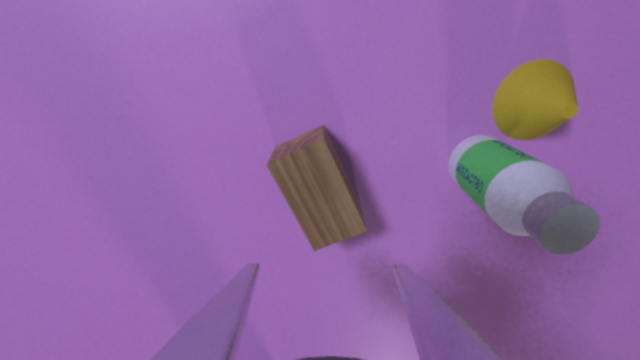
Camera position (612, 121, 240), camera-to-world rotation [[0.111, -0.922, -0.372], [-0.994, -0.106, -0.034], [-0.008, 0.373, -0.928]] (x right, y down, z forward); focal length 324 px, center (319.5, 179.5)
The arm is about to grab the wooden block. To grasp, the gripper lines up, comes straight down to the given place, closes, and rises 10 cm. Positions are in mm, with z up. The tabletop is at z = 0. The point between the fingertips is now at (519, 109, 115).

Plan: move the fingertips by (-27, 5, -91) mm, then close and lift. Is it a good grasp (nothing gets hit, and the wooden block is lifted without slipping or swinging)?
No.

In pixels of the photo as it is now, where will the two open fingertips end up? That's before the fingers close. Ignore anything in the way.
(273, 219) and (355, 220)

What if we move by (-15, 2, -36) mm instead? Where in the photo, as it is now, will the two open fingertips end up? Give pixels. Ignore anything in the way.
(266, 249) and (372, 250)

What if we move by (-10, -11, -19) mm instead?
(286, 260) and (403, 261)

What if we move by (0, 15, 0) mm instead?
(228, 263) and (362, 264)

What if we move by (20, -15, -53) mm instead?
(303, 185) and (407, 186)

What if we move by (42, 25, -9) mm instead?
(210, 168) and (351, 169)

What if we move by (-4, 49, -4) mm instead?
(156, 259) and (287, 260)
